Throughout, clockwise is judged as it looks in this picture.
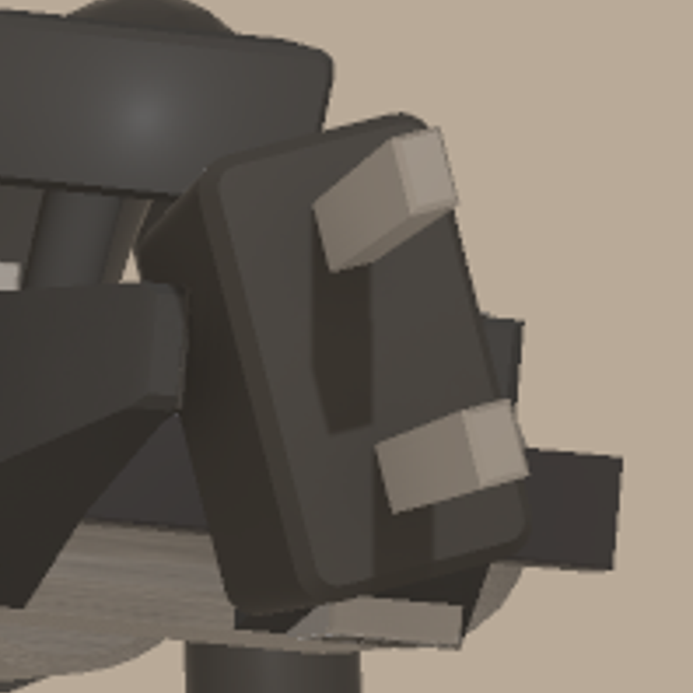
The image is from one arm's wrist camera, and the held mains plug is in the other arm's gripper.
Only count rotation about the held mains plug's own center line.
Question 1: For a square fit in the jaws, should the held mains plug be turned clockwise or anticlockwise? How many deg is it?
clockwise, 20°
